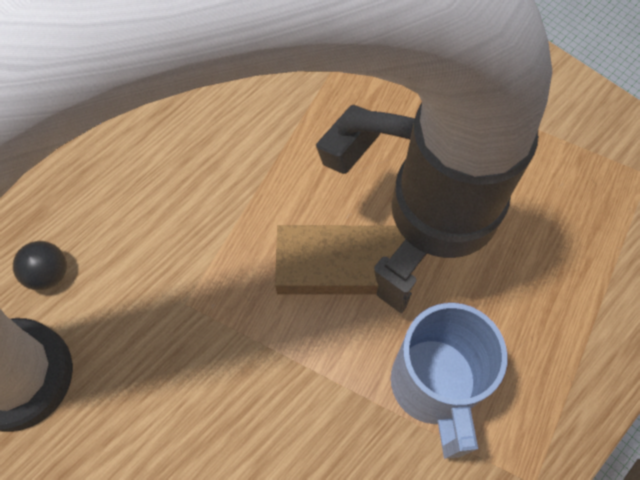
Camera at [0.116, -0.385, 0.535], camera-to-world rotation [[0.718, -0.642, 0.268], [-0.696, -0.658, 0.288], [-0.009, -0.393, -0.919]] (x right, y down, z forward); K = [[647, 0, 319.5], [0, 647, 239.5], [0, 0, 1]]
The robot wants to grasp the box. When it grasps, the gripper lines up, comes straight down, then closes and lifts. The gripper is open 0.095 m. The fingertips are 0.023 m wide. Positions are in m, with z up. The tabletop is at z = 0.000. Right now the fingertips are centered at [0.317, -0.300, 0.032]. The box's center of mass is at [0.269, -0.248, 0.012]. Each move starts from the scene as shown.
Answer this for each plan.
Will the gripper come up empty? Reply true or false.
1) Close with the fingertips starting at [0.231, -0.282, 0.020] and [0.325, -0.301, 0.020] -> true
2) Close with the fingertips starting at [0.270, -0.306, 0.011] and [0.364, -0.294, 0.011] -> true
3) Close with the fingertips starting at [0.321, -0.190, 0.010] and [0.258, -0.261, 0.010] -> true
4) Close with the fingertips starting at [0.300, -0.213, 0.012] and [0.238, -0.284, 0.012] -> false
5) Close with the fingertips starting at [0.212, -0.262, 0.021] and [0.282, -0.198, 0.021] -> false
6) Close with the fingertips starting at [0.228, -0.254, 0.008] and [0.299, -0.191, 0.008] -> false
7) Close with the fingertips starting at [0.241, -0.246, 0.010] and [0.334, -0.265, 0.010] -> true
